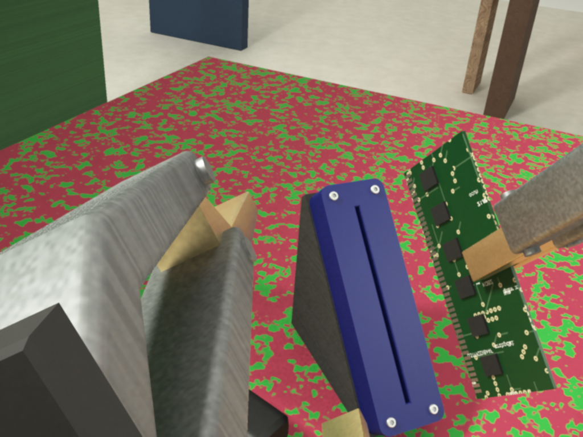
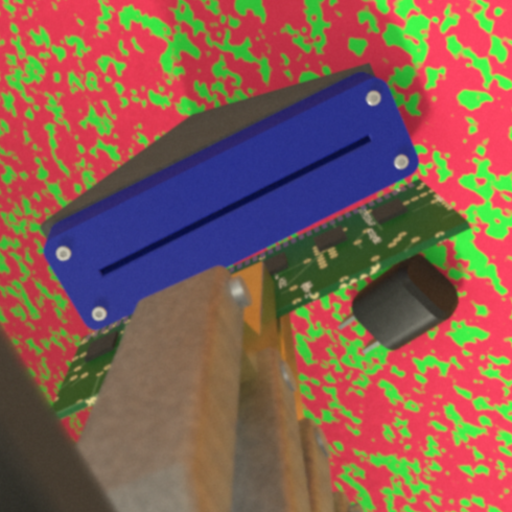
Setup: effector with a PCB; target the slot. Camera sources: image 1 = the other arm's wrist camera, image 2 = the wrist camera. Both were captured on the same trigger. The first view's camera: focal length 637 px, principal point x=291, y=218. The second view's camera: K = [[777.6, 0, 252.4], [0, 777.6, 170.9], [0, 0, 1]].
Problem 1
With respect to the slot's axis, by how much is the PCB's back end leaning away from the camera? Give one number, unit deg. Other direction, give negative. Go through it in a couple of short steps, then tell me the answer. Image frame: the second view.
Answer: If it were straight, the PCB would be seen about 22° from end-on
It's seen about 18° from end-on
Its back end leans 22 - 18 = 4° towards the camera, so its leading end points away from the camera
Final answer: -4
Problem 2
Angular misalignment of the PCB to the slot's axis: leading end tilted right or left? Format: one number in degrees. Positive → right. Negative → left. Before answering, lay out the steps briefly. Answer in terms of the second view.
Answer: Leading end at x=249, y=261
10 mm back along its center line: x=251, y=275
If it were straight, that would be at x=255, y=276
The difference has a component of 3.6 px left
At about 4.45 px/mm, that's 3.6 / 4.45 = 0.8 mm
Its back end leans asin(0.8 / 10) = 5° that way, so its leading end points right
Final answer: 5
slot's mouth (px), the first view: x=382, y=301
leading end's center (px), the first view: x=440, y=281
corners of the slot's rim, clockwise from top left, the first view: x=356, y=210, x=360, y=209, x=409, y=398, x=405, y=399
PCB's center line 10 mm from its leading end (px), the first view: x=456, y=274
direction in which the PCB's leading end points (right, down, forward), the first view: [-0.38, 0.33, 0.87]
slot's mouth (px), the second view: x=236, y=205
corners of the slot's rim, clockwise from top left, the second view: x=104, y=267, x=364, y=137, x=367, y=144, x=108, y=273
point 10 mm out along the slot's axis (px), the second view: x=240, y=215
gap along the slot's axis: 47.4 mm
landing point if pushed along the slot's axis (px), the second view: x=229, y=205
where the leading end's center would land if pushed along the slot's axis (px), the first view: x=383, y=297
